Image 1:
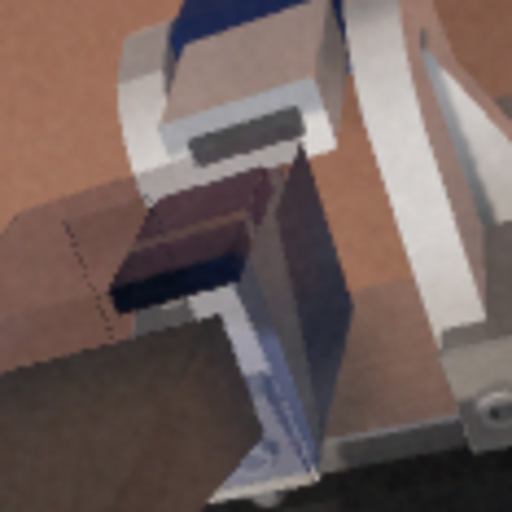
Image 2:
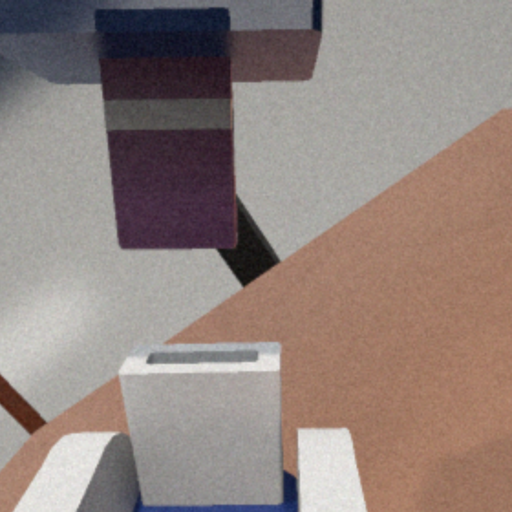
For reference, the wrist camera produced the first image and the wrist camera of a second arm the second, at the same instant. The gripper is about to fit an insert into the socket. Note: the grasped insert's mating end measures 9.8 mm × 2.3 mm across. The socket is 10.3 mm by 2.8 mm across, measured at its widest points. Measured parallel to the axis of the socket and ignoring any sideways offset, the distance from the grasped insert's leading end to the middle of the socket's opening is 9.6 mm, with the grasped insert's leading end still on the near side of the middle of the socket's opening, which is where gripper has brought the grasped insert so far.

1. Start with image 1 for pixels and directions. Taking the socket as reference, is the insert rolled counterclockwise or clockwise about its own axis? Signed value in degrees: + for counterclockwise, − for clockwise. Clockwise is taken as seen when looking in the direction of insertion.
0
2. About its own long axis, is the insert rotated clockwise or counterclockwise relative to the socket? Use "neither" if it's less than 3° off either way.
neither
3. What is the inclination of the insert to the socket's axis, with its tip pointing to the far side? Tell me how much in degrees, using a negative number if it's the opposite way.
9
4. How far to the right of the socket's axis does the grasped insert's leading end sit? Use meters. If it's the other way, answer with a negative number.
-0.0015
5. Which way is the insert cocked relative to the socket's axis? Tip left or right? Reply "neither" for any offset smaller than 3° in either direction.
right
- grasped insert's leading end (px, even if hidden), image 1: (213,195)
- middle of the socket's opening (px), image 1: (246,137)
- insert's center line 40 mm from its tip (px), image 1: (92,459)
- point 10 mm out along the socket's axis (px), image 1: (230,202)
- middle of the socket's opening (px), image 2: (202,357)
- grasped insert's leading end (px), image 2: (179,248)
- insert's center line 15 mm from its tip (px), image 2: (164,38)
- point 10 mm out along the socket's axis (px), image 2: (191,245)
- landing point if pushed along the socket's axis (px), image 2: (190,354)
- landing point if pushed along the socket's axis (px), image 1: (229,133)
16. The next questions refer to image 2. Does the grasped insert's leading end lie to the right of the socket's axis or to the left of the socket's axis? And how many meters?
left, 0.0011 m
